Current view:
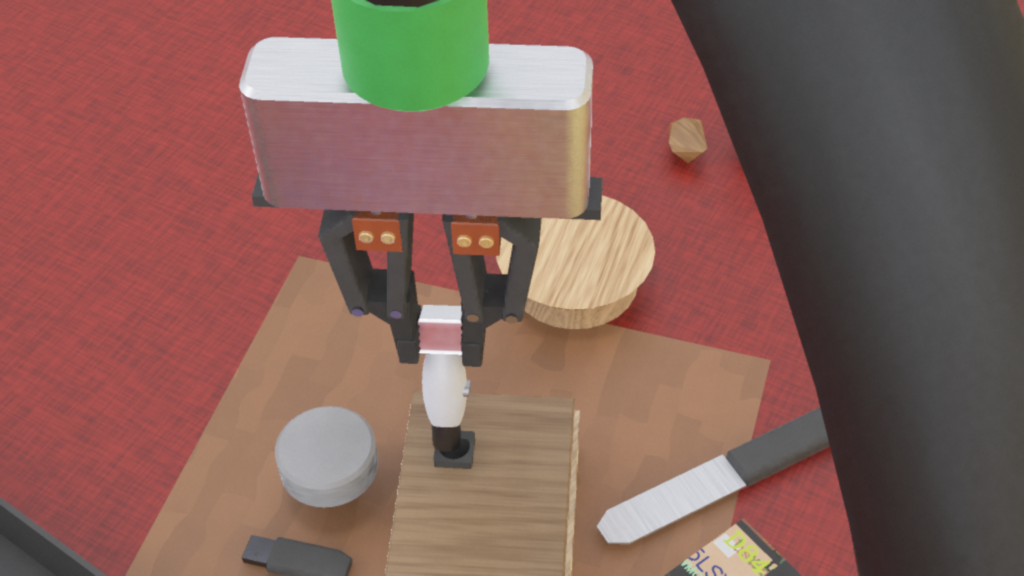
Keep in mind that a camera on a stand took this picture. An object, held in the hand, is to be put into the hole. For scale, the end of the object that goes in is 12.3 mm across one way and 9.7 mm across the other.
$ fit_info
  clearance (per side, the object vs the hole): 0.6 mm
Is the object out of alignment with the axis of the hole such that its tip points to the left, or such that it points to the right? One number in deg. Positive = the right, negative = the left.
-3
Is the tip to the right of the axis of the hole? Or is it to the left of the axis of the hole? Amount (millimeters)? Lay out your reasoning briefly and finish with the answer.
Tip at (446, 443), hole at (454, 446)
Gap along the axis ≈ 1.4 mm
Pushed straight in, it lands at (447, 445)
Its miss has a component of 7.1 px to the left
Scale that way ≈ 2.35 px/mm
Offset = 7.1 / 2.35 = 3.0 mm
Answer: left, 3.0 mm
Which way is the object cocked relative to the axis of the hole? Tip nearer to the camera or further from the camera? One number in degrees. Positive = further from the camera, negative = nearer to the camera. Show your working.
If it were straight, the object would be seen about 35° from end-on
It's seen about 55° from end-on
Its top leans 55 - 35 = 20° further from the camera, so its tip points nearer to the camera
Answer: -20
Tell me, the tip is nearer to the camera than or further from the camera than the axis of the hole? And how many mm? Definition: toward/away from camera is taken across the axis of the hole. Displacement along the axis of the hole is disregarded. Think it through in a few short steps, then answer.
Tip at (446, 443), hole at (454, 446)
Gap along the axis ≈ 1.4 mm
Pushed straight in, it lands at (447, 445)
Its miss has a component of 1.3 px further from the camera
Scale that way ≈ 1.94 px/mm
Offset = 1.3 / 1.94 = 0.7 mm
Answer: further, 0.7 mm
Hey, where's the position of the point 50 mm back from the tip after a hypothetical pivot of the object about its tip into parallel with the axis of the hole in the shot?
(439, 372)
